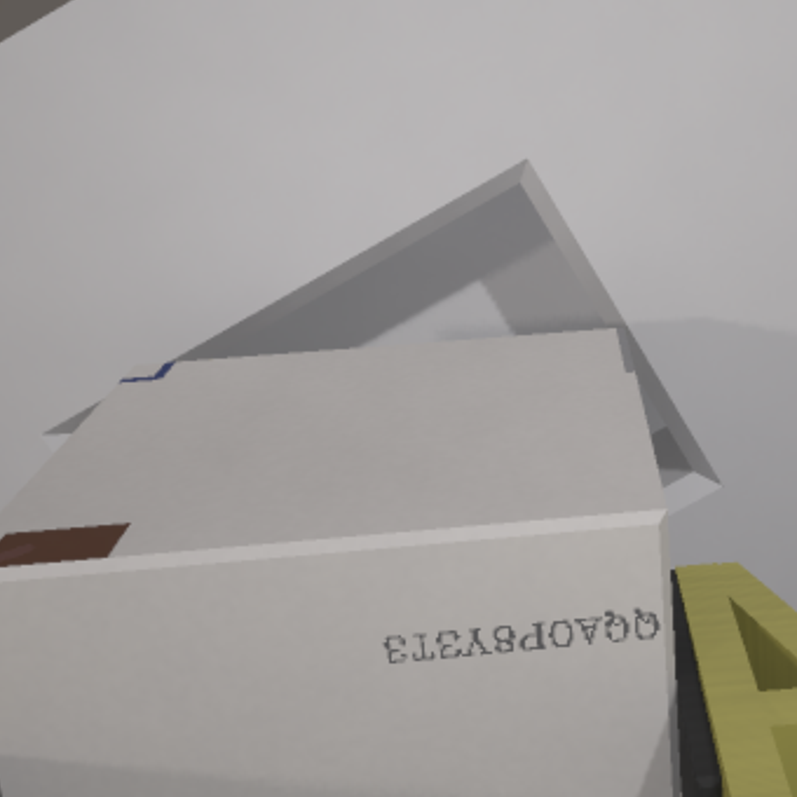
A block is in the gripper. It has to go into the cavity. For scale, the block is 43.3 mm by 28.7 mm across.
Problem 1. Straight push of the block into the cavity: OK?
Not yet. Twist the block 26.1° counterclockwise, as seen from its rear end. Then slide it straight in.
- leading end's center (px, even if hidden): [400, 488]
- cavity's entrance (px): [392, 461]
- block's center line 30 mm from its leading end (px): [352, 692]
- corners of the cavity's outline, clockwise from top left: [70, 441], [519, 186], [696, 480], [277, 708]
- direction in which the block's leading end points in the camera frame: [-0.08, -0.26, 0.96]
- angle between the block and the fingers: 0.0°
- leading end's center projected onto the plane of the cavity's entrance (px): [407, 458]
